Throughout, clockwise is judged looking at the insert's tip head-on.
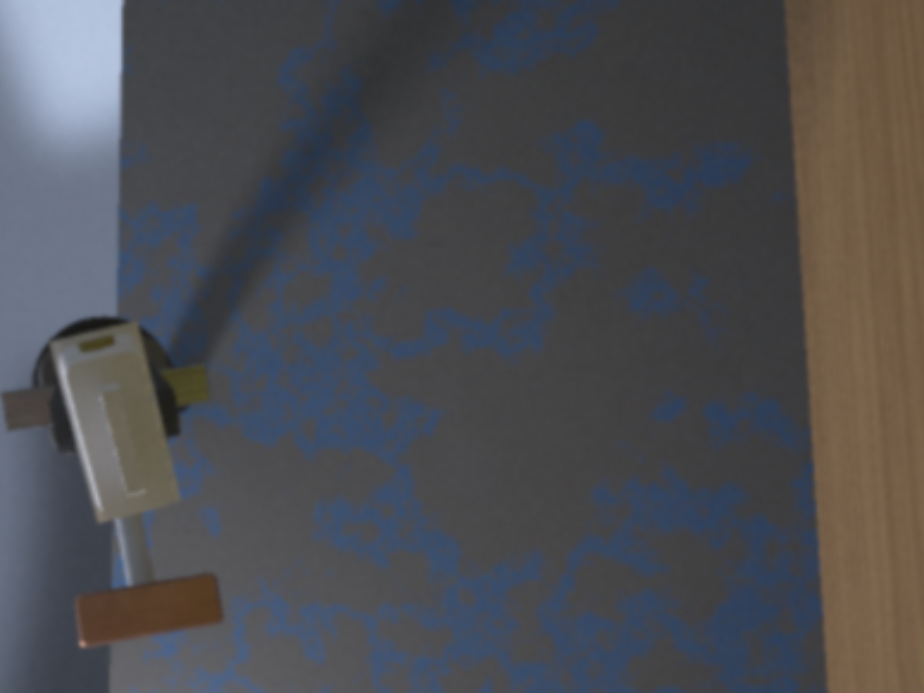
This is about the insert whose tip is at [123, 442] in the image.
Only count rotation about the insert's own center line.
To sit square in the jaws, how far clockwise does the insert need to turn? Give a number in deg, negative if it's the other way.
+5.9
